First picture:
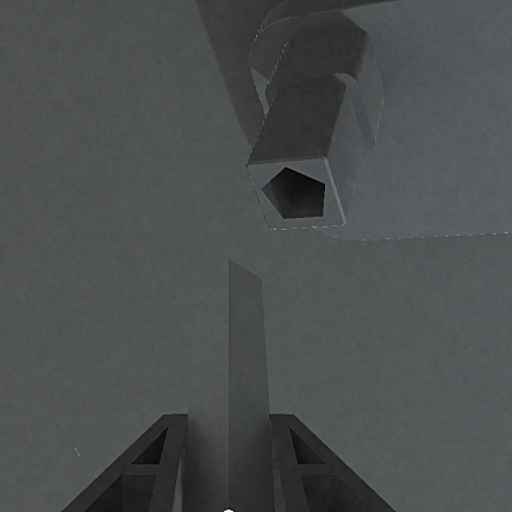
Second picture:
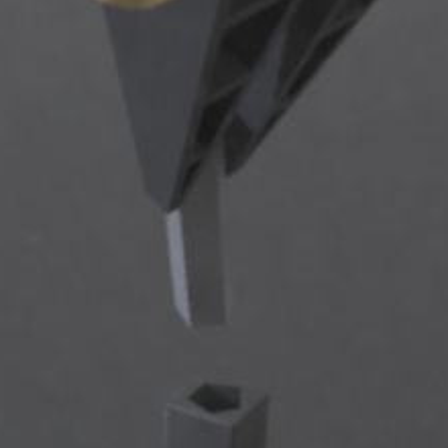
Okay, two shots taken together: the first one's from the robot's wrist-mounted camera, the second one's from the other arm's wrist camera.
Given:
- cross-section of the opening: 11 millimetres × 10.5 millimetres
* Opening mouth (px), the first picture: (295, 195)
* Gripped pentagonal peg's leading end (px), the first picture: (228, 287)
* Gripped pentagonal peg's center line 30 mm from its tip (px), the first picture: (228, 436)
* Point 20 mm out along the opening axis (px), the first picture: (267, 285)
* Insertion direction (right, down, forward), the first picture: [0.27, -0.49, 0.83]
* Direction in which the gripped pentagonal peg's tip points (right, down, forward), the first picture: [0.00, -0.36, 0.93]
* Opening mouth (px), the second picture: (218, 397)
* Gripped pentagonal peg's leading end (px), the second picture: (205, 309)
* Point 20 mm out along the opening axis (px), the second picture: (222, 296)
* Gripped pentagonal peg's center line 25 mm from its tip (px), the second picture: (196, 203)
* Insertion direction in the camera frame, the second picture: [-0.04, 0.87, 0.50]
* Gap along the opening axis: 9.7 mm
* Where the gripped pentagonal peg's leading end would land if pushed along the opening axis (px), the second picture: (203, 355)
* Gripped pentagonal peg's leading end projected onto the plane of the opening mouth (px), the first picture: (243, 246)
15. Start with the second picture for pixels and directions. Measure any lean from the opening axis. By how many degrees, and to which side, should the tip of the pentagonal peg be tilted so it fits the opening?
4.8° to the left
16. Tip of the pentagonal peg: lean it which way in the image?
Left
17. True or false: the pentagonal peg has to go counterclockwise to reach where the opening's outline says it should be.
True.
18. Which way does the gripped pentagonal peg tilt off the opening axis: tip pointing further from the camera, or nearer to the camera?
Further
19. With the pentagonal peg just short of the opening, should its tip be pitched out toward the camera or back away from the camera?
Out toward the camera
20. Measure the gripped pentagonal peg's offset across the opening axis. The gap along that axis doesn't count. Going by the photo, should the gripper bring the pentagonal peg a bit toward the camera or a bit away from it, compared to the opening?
A bit toward the camera, 15.9 mm.
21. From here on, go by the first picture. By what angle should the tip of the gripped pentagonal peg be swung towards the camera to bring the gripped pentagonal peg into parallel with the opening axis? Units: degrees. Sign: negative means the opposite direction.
13.2
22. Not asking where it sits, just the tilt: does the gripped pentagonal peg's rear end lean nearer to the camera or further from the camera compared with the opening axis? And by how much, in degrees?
Nearer, 13.2°
